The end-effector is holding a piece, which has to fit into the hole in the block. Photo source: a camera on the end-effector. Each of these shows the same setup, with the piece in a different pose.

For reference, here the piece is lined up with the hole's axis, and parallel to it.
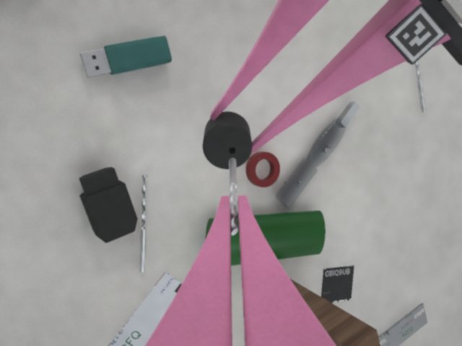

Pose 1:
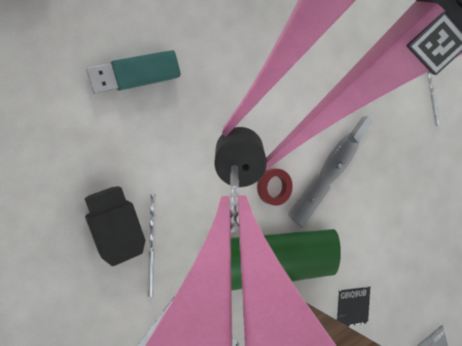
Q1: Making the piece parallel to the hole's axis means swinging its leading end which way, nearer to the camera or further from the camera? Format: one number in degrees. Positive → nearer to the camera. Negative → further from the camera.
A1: 2

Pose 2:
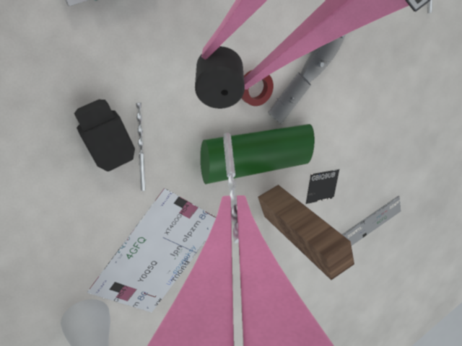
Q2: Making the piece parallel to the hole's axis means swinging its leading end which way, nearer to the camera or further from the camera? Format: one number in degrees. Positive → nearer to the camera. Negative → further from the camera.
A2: 3
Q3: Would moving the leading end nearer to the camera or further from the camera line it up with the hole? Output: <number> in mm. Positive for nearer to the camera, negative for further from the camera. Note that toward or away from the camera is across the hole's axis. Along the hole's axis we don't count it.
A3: 2.5

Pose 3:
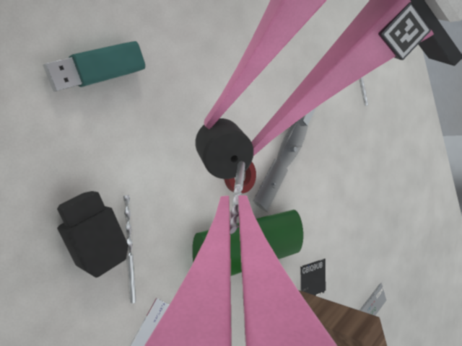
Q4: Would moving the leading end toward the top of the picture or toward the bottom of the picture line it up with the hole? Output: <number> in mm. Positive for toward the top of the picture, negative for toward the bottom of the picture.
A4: 1.9
